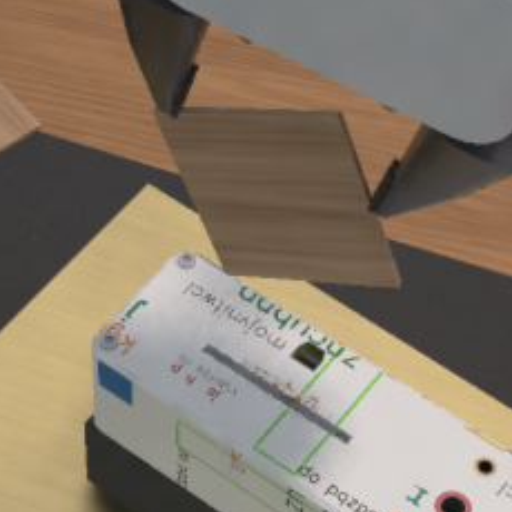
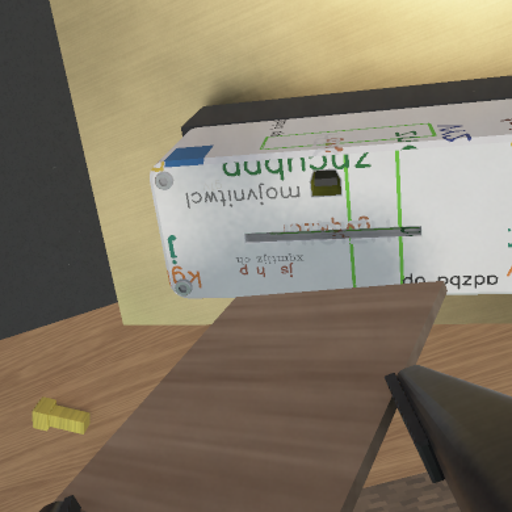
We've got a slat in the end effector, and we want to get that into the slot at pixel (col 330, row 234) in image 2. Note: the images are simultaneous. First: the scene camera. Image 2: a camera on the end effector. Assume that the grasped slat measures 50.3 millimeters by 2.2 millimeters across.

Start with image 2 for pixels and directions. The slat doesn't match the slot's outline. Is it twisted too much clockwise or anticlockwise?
anticlockwise
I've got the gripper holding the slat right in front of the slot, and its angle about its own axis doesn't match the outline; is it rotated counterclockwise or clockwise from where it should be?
It's rotated 17° counterclockwise from where it should be.
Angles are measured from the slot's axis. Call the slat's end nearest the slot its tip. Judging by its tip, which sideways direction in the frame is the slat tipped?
Right
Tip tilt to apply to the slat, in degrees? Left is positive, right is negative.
+20°
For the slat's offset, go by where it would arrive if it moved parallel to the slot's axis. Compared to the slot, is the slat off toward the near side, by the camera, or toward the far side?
Toward the near side, 8.5 mm.
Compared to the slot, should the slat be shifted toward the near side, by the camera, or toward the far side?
Toward the far side, 8.5 mm.
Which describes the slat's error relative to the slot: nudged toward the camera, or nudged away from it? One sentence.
It's nudged toward the camera.
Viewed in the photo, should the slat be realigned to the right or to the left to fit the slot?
Left
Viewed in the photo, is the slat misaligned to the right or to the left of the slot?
Right
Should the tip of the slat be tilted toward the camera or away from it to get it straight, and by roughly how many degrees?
Away from the camera, 9°
